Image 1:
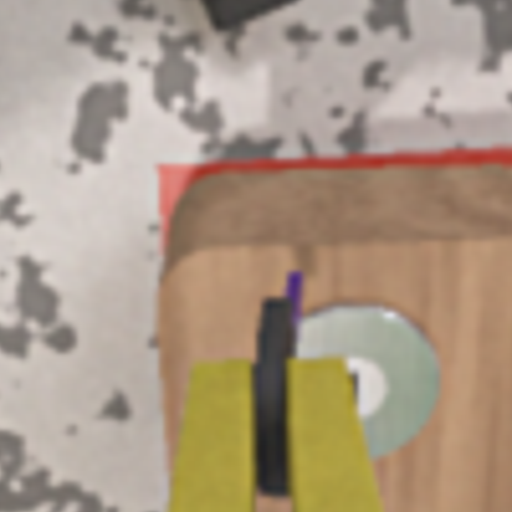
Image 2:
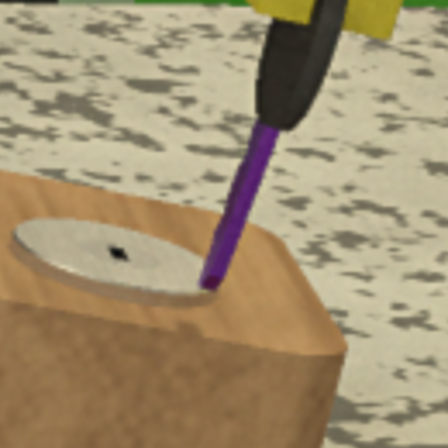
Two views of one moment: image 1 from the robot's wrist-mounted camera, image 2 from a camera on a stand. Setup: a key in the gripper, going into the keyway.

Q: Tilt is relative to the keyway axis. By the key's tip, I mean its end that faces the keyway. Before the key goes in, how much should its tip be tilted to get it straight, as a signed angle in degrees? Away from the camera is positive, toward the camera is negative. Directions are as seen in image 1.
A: -3.5°
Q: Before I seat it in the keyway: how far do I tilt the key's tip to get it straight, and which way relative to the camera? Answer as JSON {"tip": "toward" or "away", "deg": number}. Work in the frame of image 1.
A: {"tip": "toward", "deg": 3.5}
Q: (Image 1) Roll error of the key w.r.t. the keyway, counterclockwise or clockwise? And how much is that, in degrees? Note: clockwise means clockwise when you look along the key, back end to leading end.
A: Hard to tell from this view: somewhere between 33.0 deg clockwise and 5.0 deg counterclockwise. I'd look again from closer, or from another side.
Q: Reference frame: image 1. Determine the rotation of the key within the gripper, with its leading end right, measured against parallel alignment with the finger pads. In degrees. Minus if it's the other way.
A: 6.1
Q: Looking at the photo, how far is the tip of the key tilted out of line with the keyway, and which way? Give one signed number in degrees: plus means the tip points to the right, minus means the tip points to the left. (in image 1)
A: 5.7°
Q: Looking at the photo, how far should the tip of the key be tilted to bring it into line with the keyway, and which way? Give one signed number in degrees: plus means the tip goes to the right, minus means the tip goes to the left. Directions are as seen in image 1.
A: -5.7°
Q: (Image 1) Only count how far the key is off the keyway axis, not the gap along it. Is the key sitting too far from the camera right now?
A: No
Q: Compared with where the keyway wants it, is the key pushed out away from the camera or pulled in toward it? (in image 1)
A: Pulled in
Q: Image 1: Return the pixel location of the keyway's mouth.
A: (349, 389)
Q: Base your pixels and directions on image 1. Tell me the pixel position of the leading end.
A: (297, 284)
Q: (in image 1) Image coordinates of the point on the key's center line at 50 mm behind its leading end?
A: (268, 441)
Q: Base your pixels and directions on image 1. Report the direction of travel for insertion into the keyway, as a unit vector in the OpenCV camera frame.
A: [-0.04, -0.32, 0.94]
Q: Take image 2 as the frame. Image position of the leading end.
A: (205, 287)
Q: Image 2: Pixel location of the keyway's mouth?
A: (118, 253)
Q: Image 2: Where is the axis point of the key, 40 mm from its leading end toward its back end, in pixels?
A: (305, 28)
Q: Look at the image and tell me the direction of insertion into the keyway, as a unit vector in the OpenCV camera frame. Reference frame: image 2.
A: [-0.23, 0.95, 0.20]
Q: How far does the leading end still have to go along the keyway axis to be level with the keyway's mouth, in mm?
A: 3.5 mm
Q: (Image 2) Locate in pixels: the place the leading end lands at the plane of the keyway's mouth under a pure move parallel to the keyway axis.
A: (200, 310)
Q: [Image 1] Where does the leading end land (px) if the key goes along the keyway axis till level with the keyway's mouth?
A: (296, 275)
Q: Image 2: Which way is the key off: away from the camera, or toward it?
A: toward
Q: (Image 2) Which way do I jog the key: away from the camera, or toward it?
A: away
